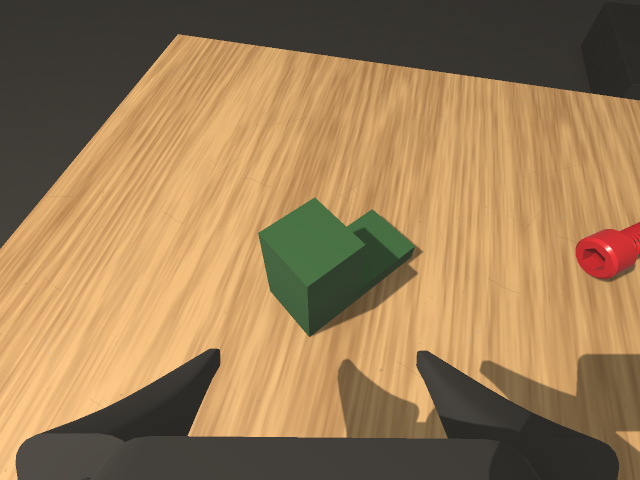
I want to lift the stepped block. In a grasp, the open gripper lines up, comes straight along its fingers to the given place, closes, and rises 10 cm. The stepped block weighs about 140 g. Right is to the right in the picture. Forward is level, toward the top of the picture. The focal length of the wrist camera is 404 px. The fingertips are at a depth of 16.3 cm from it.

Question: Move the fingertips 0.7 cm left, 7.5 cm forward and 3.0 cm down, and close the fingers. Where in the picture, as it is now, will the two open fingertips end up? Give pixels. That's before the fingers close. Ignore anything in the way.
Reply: [236, 243] and [375, 245]

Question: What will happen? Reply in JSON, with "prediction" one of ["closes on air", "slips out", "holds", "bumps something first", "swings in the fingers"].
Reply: {"prediction": "holds"}
